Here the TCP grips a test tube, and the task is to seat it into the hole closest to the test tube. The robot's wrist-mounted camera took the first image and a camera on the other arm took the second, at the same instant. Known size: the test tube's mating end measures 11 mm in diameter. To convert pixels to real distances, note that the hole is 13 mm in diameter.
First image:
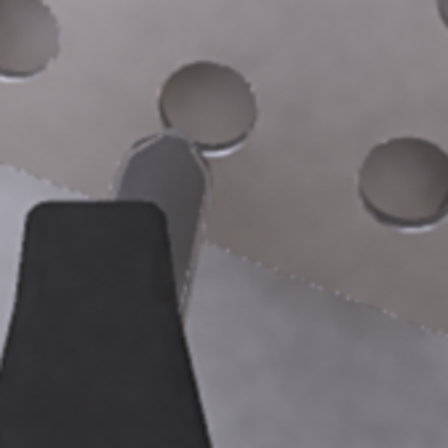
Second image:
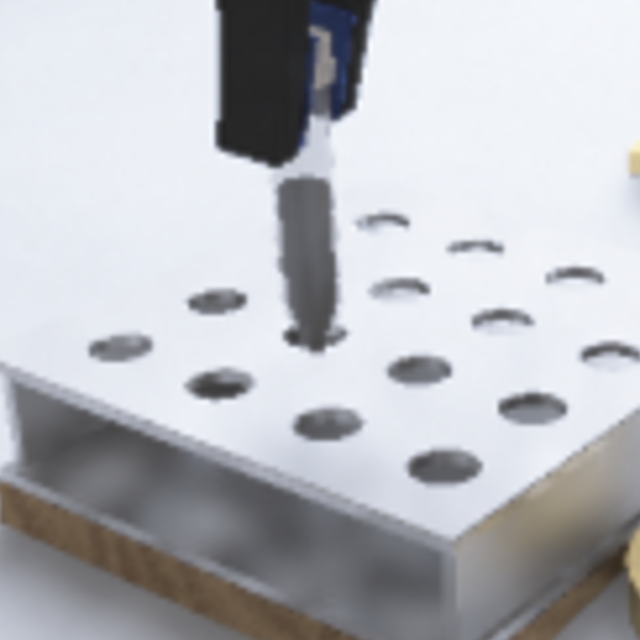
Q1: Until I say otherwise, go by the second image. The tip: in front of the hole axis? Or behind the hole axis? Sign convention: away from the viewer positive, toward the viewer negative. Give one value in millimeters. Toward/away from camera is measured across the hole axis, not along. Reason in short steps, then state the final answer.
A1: The second image: tip at [316, 352], hole at [327, 423]
The first image: tip at [176, 136], hole at [207, 109]
Let g be the gap along the axis, d the offset away from the second image's camera, and s the offset to the right in the second image
s ≈ -1.2 mm
In the second image it looks 13.3 mm out along the axis: 0.88 g + 0.47 d = 13.3
In the first image it looks 4.2 mm out along the axis: 0.43 g - 0.73 d - 0.54 s = 4.2
Solving: g = 13.5 mm, d = 3.1 mm
So: +3.1
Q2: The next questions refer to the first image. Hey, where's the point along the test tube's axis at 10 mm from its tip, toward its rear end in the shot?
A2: [165, 178]
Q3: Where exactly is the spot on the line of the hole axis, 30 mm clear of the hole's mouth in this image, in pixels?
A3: [178, 224]
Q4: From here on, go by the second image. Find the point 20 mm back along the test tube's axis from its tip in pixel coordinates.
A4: [308, 254]
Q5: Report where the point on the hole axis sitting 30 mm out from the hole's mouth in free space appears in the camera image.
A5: [318, 277]
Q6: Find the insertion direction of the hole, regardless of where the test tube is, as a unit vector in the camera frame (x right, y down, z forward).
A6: [-0.01, 0.86, 0.51]
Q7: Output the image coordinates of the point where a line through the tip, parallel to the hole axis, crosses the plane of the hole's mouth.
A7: [320, 416]
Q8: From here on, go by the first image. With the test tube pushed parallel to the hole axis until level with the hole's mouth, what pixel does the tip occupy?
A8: [189, 91]
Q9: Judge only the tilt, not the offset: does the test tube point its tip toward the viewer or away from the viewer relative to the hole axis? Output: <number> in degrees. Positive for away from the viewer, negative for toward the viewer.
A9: -2
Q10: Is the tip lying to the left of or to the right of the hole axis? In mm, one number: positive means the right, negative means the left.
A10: -2.8
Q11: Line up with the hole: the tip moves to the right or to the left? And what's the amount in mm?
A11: 2.8 mm right
